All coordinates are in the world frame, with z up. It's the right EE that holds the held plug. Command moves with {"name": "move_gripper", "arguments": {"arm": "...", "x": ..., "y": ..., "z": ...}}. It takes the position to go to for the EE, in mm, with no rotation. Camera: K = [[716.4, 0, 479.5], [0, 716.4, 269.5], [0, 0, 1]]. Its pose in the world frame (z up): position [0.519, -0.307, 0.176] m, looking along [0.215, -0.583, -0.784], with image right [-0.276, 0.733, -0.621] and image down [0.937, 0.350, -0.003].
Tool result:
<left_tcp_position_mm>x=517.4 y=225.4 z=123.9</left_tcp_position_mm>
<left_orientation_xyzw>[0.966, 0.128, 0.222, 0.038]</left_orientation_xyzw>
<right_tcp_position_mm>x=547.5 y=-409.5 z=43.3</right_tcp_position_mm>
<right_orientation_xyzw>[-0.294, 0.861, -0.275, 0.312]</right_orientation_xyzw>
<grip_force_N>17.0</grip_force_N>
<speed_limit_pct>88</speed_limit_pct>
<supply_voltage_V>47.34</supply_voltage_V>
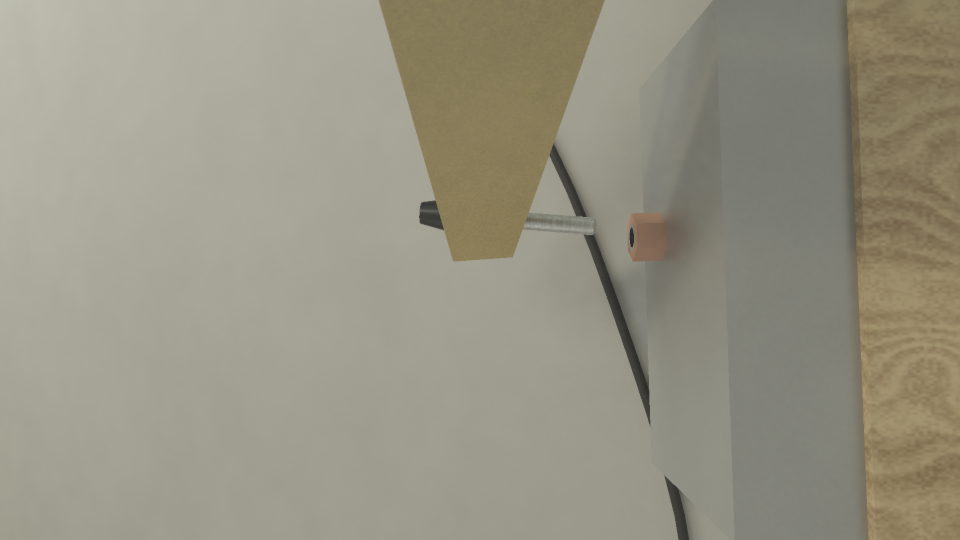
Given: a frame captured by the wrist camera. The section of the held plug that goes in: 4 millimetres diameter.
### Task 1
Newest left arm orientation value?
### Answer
[0.966, 0.128, 0.222, 0.038]
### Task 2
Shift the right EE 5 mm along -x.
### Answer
{"name": "move_gripper", "arguments": {"arm": "right", "x": 542.5, "y": -409.5, "z": 43.3}}
